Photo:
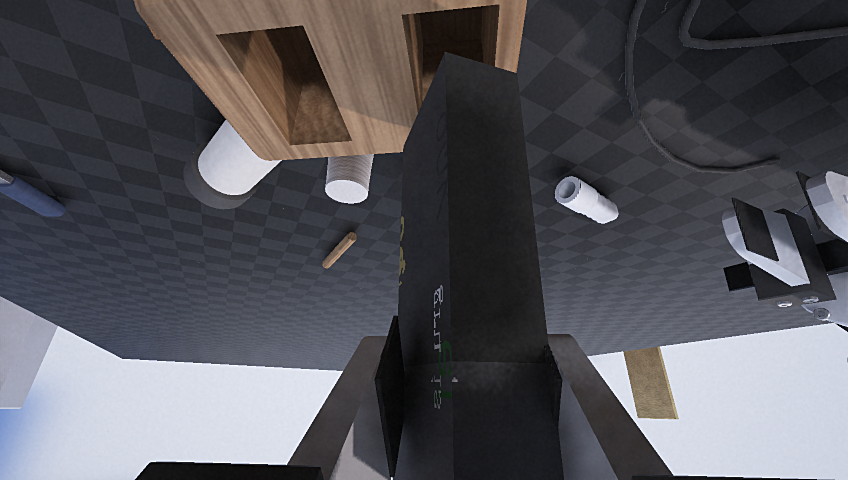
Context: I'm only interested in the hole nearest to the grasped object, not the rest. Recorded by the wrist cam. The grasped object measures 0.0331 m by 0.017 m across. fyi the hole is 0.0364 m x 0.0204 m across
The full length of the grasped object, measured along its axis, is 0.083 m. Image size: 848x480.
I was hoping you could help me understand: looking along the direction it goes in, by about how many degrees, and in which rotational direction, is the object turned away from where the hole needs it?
24.6° clockwise
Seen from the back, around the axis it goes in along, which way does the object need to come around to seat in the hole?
Counterclockwise
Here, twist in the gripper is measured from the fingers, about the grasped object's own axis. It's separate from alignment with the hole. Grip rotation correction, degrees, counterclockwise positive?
+24.6°
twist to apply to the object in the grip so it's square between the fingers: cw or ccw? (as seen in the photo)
ccw
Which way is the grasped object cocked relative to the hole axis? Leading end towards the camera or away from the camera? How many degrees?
Towards, 3.8 degrees
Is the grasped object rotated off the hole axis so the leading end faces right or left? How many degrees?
Right, 0.2 degrees
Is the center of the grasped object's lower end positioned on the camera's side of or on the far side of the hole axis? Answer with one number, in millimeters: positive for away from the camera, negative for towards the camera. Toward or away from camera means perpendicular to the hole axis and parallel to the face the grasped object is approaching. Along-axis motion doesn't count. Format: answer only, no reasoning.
3.4
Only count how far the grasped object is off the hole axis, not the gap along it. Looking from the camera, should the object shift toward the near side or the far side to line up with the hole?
Near side
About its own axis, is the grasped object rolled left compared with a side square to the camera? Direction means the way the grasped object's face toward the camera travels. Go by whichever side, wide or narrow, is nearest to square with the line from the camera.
No
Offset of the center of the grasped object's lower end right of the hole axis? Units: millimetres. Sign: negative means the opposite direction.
-0.4
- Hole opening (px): [453, 83]
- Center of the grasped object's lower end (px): [452, 114]
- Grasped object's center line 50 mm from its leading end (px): [458, 309]
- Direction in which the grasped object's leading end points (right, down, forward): [0.01, -0.94, 0.35]
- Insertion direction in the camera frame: [0.01, -0.91, 0.42]
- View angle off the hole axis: 40.4 degrees
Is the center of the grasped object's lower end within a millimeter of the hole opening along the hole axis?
No
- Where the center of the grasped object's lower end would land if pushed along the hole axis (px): [451, 94]
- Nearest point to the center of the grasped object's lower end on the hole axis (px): [453, 103]
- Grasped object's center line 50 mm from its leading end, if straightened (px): [458, 306]
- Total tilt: 3.9 degrees
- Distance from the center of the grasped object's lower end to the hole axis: 3.5 mm
